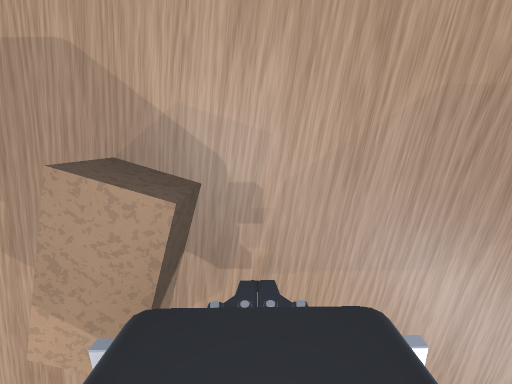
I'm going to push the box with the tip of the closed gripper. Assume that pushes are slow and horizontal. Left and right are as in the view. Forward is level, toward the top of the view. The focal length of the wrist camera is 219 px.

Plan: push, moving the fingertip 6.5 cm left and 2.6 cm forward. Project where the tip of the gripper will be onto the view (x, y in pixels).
(146, 248)

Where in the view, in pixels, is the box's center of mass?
(122, 262)

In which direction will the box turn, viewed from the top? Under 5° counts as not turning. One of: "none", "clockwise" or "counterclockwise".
counterclockwise

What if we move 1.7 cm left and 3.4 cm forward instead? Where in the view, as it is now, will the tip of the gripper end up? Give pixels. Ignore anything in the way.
(228, 237)

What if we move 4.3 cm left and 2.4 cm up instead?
(172, 320)
